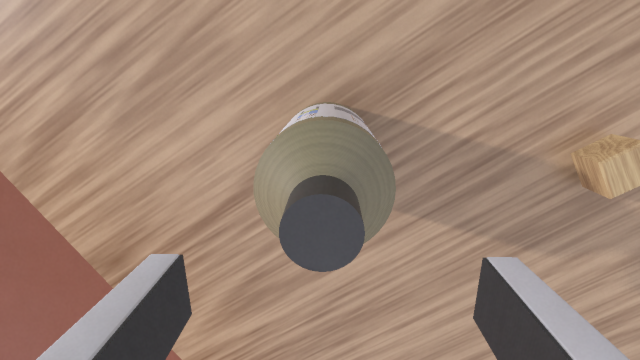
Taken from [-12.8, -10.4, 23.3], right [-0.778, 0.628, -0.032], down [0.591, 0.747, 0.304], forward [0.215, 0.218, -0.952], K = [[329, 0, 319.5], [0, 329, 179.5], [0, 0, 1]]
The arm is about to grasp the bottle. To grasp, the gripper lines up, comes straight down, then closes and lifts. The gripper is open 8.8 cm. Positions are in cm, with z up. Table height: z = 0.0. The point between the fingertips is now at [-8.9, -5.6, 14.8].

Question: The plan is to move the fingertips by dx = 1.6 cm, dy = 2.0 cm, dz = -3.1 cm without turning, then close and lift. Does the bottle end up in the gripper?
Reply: No

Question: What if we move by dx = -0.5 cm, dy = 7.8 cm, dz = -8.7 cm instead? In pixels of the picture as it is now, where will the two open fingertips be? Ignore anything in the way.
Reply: [344, 280] and [491, 282]

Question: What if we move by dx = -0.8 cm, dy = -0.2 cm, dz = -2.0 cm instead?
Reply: [222, 236] and [469, 238]

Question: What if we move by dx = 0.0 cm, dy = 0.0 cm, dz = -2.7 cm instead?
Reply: [217, 242] and [446, 243]

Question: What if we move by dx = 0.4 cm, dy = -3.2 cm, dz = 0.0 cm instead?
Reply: [99, 218] and [404, 220]

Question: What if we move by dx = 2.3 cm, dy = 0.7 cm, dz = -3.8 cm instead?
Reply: [200, 270] and [402, 273]

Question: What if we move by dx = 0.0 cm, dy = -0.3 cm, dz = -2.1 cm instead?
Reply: [205, 244] and [447, 246]

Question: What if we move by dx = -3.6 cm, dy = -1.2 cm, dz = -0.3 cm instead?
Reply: [250, 183] and [566, 184]

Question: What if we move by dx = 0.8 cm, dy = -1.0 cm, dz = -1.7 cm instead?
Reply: [173, 248] and [421, 250]
